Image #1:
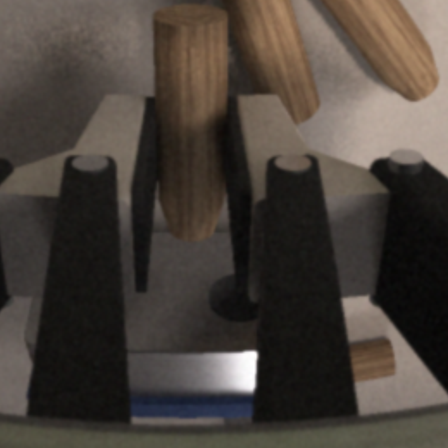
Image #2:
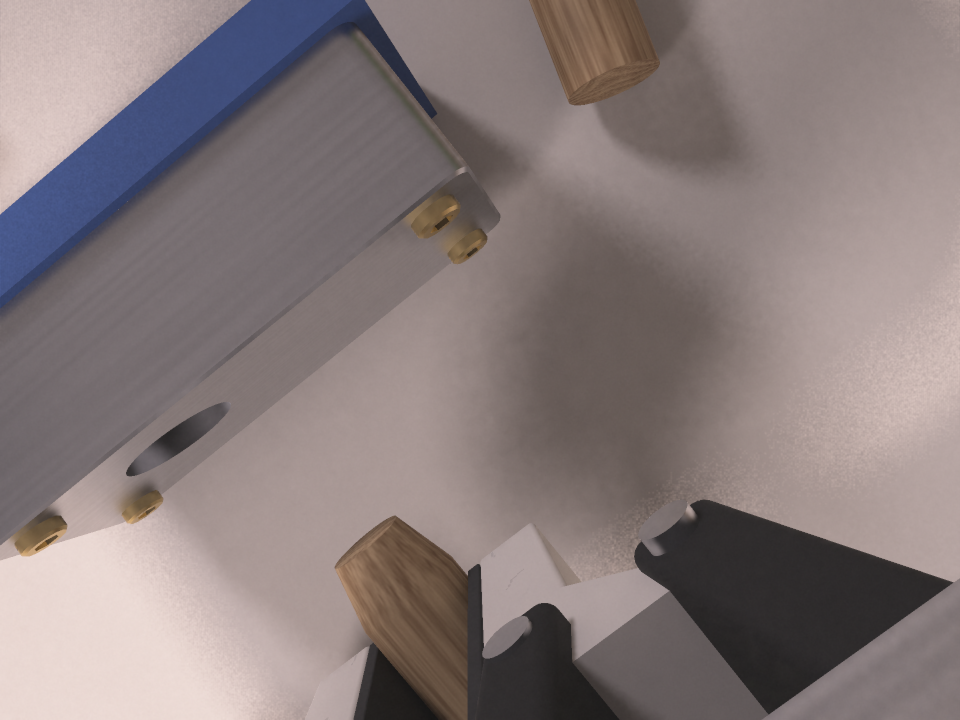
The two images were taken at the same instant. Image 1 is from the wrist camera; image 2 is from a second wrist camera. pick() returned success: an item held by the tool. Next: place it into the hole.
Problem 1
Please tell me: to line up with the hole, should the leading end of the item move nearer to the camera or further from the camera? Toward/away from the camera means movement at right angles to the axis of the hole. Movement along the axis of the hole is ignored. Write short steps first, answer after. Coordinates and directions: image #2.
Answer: Image #2: tip at (365, 541), hole at (179, 439)
Image #1: tip at (191, 228), hole at (240, 297)
Let g be the gap along the axis, d the offset away from image #2's camera, and s the offset to the right in image #2
s ≈ 9.3 mm
In image #2 it looks 20.3 mm out along the axis: 0.98 g + 0.2 d - 0.01 s = 20.3
In image #1 it looks 12.4 mm out along the axis: 0.62 g + 0.76 d + 0.16 s = 12.4
Solving: g = 21.5 mm, d = -3.1 mm
=> further
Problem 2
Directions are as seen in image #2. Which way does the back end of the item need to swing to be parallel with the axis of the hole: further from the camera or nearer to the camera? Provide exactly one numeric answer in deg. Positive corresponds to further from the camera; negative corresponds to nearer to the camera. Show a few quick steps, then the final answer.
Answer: If it were straight, the item would be seen about 89° from end-on
It's seen about 99° from end-on
Its back end leans 99 - 89 = 10° further from the camera, so its tip points nearer to the camera
=> -10
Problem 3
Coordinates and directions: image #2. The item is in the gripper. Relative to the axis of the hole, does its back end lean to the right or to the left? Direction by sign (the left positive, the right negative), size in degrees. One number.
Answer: -3
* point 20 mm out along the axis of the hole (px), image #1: (244, 232)
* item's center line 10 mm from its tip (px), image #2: (424, 612)
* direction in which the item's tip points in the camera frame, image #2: [-0.63, -0.78, -0.08]
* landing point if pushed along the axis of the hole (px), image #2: (247, 383)
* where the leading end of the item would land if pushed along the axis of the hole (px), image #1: (191, 298)
